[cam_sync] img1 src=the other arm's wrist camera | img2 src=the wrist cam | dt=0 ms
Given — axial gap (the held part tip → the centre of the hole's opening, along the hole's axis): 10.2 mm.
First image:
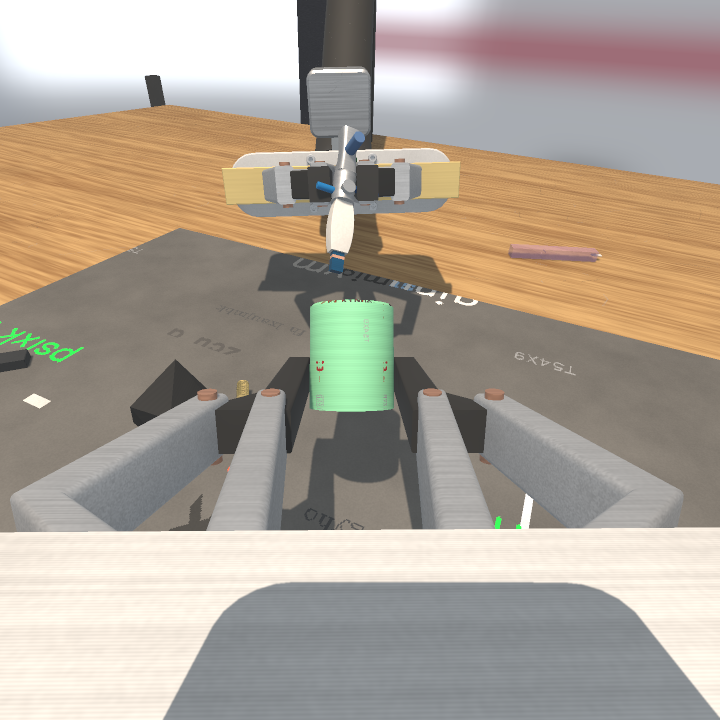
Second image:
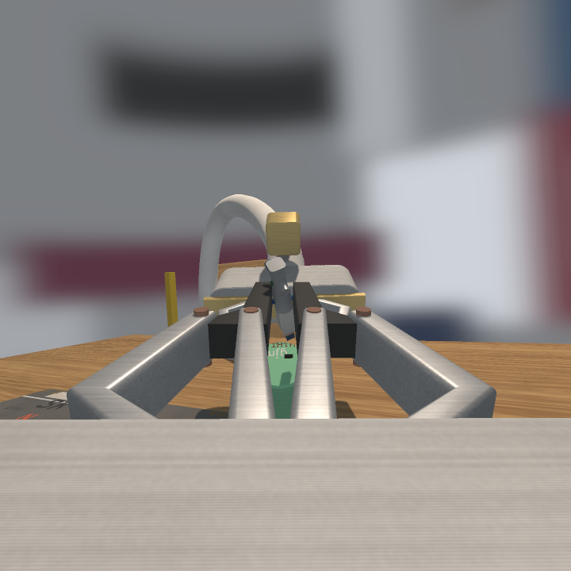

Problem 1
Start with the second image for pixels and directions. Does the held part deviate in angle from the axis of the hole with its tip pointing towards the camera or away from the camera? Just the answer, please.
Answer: away

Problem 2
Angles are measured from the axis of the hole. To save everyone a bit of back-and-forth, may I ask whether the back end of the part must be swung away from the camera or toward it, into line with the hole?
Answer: Away

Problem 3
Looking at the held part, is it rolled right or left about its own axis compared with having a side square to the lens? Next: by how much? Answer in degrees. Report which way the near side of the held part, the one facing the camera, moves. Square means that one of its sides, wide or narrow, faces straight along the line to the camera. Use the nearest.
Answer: Unclear from this view: somewhere between 10° left and 27° right. I'd look again from closer, or from another side.

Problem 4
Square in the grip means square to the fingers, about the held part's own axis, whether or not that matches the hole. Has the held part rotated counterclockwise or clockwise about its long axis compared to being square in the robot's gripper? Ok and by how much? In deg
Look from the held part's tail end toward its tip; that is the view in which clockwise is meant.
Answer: Unclear from this view: somewhere between 14° counterclockwise and 50° counterclockwise. A closer look or another angle would help.

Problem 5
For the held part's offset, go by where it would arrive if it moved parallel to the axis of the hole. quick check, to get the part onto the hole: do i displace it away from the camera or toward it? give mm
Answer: toward the camera, 3.3 mm

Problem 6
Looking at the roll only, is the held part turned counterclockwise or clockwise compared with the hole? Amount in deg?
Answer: Hard to tell from this view: somewhere between 14° counterclockwise and 51° counterclockwise. A closer look or another angle would help.

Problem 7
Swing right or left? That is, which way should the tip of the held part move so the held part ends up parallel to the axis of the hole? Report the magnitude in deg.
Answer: left, 5°

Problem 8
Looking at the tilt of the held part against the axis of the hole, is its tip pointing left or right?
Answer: right

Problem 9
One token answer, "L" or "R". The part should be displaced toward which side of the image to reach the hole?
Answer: L

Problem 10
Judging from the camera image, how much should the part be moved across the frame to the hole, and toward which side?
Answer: 1.1 mm toward the left
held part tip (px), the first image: [335, 271]
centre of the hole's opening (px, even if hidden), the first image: [339, 304]
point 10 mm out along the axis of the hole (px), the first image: [339, 274]
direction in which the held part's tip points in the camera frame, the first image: [-0.08, 0.98, -0.18]
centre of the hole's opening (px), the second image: [288, 356]
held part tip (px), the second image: [290, 337]
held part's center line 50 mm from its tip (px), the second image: [276, 266]
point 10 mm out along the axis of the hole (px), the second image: [288, 342]
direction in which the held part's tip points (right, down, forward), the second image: [0.12, 0.67, 0.74]
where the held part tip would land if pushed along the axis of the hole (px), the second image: [290, 351]
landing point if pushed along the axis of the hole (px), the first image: [335, 302]
